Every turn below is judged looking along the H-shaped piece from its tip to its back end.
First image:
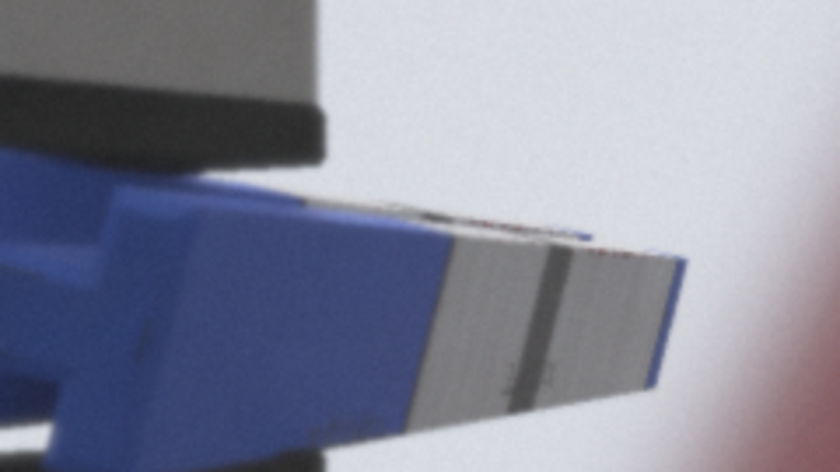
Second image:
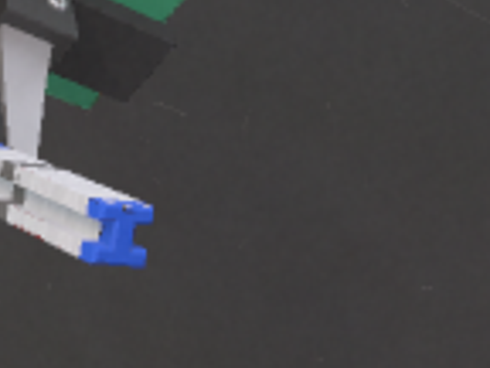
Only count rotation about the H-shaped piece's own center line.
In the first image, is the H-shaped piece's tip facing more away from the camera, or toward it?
Away
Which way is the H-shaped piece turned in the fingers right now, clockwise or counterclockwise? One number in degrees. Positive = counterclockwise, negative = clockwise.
14
